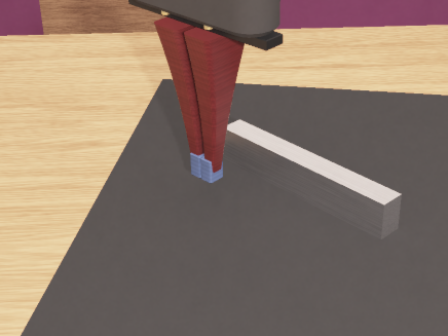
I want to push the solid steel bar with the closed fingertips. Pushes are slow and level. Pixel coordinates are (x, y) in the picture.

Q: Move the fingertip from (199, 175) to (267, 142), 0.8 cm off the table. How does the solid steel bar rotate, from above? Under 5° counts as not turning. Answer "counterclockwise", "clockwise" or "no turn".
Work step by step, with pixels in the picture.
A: In the picture, it goes mostly right.
The center of mass is at (305, 175). Projected to the push's height, it's at (305, 180).
The push's line passes above the center of mass.
Pushing right, above the center of mass, turns it clockwise.
Answer: clockwise
